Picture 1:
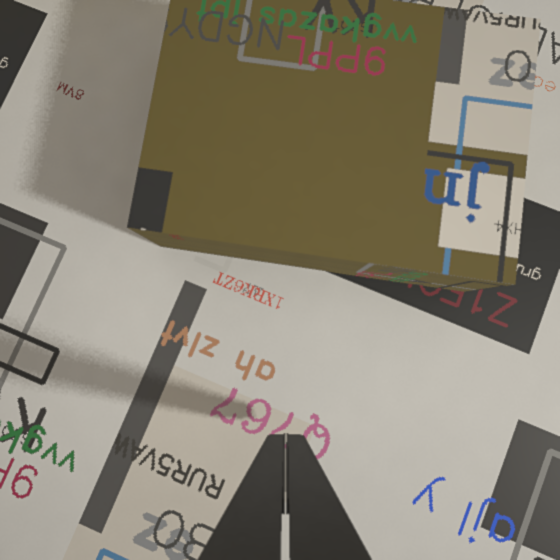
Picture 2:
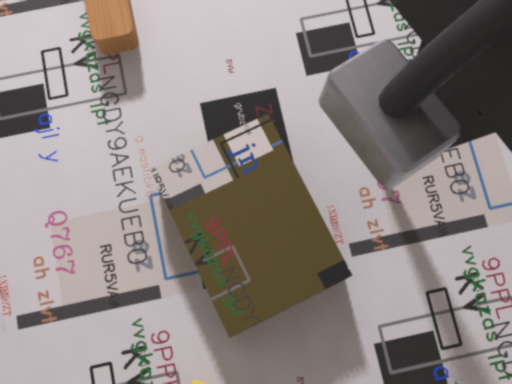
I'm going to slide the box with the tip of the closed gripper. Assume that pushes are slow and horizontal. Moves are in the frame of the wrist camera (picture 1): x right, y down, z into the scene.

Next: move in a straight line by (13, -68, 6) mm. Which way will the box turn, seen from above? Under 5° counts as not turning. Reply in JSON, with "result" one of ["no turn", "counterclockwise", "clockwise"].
{"result": "no turn"}

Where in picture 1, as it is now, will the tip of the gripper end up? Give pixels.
(324, 223)
